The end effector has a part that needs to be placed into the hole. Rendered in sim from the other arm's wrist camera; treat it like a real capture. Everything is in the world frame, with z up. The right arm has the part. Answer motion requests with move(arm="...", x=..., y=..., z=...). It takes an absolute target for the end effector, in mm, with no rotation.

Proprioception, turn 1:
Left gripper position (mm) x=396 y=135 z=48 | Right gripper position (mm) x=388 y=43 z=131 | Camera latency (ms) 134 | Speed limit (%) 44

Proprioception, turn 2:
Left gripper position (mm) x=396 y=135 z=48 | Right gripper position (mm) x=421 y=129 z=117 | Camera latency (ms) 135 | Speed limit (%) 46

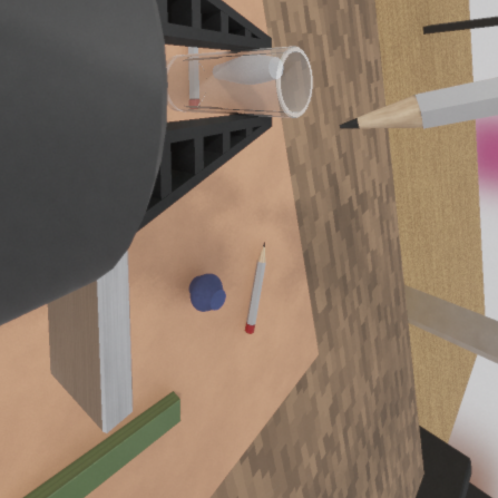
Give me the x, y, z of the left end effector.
x=396 y=135 z=48
